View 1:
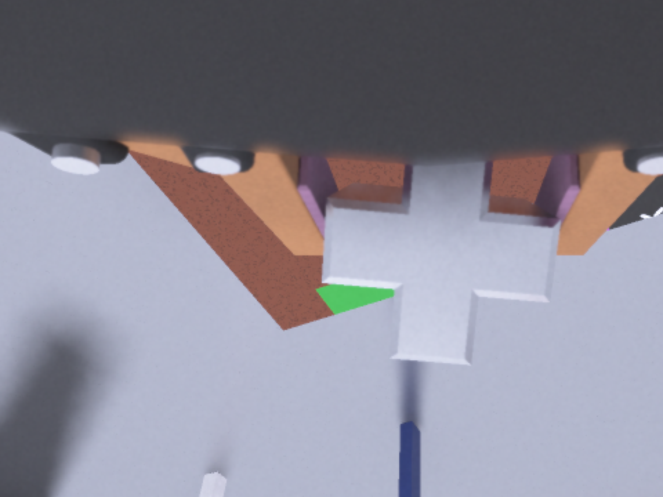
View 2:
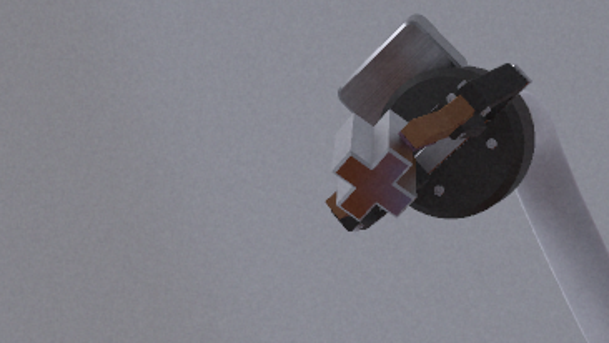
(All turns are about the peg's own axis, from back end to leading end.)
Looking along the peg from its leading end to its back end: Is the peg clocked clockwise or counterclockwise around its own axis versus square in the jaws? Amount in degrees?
counterclockwise, 5°
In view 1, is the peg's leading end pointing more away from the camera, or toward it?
away
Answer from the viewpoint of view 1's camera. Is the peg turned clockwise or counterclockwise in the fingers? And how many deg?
clockwise, 5°
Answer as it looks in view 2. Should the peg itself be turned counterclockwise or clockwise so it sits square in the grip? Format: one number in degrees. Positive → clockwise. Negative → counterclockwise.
5
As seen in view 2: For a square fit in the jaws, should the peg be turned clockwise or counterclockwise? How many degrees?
clockwise, 5°
